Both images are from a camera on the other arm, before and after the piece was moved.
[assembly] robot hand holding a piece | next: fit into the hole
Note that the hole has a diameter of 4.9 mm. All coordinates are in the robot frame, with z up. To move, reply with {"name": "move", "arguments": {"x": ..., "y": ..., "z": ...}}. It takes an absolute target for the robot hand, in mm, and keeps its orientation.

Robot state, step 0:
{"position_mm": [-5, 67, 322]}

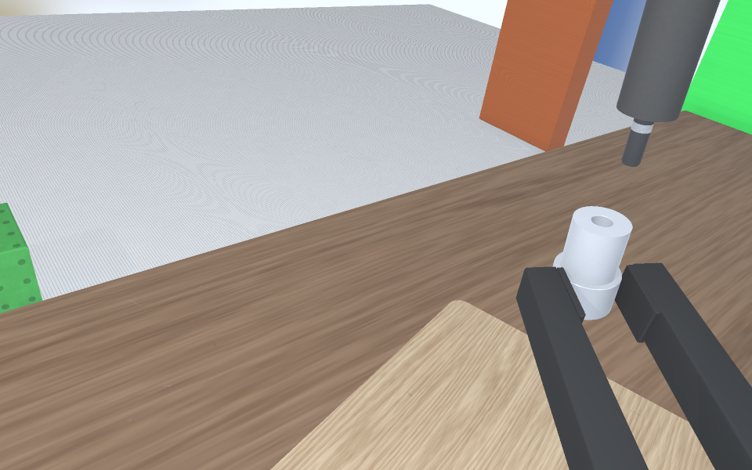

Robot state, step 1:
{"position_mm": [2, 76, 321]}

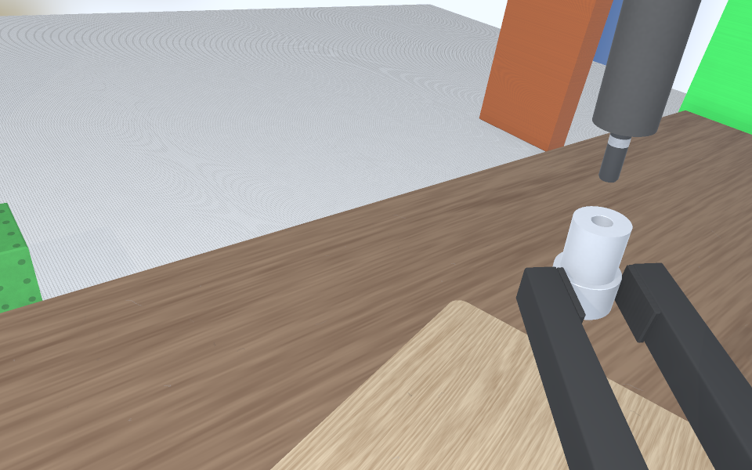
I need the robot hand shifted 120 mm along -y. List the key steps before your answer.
Now at [2, 76, 321]
Move by [0, -120, 0]
x: 2 + 0 = 2
y: 76 - 120 = -44
z: 321 + 0 = 321
So: {"name": "move", "arguments": {"x": 2, "y": -44, "z": 321}}
